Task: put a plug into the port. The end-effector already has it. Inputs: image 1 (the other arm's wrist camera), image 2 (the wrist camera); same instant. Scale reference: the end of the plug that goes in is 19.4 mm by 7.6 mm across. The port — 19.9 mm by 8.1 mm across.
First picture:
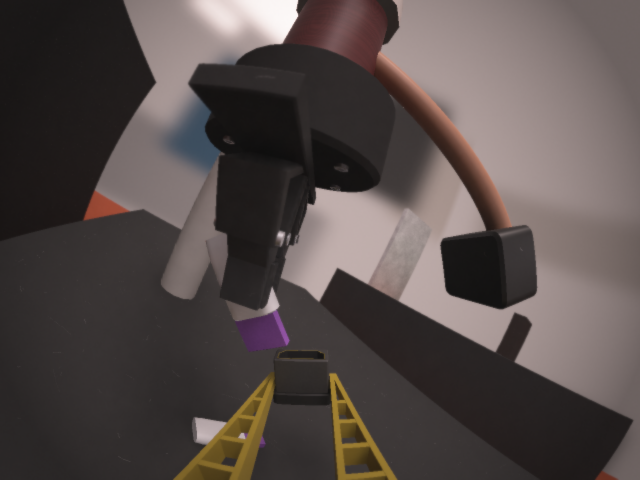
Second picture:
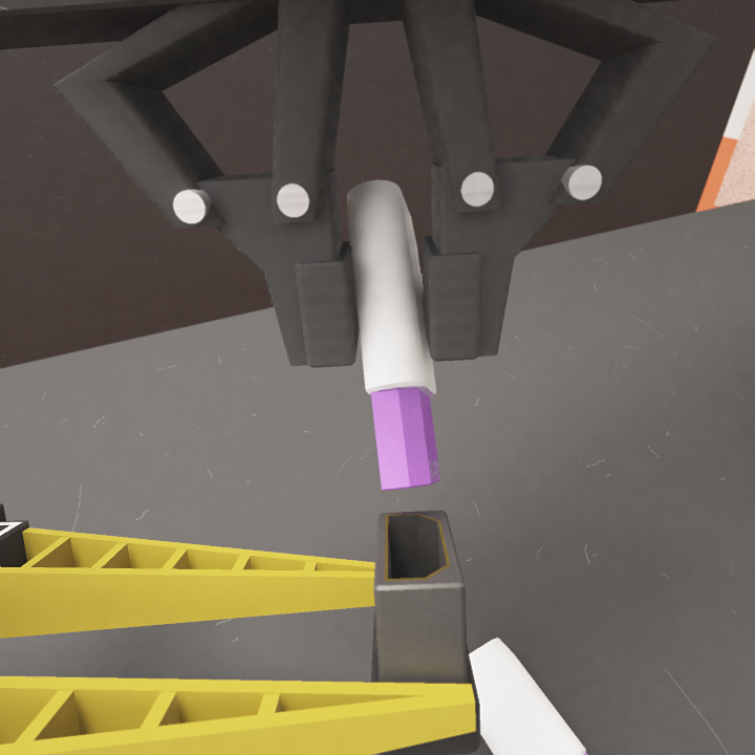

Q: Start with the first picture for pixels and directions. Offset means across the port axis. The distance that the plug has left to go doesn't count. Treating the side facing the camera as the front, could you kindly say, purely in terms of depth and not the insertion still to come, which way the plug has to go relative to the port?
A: Toward the front
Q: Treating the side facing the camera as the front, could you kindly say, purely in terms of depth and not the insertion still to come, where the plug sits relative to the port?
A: Behind it
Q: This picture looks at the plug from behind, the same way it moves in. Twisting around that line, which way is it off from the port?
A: Clockwise.
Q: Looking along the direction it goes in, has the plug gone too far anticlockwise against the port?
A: No
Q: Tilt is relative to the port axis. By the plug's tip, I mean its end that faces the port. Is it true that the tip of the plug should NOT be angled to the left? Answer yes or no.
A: no
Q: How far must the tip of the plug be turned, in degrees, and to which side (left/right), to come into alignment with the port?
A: 19 degrees, left
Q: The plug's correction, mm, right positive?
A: 14 mm
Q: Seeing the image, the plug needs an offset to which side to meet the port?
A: The right
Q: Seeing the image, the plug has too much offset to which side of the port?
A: The left
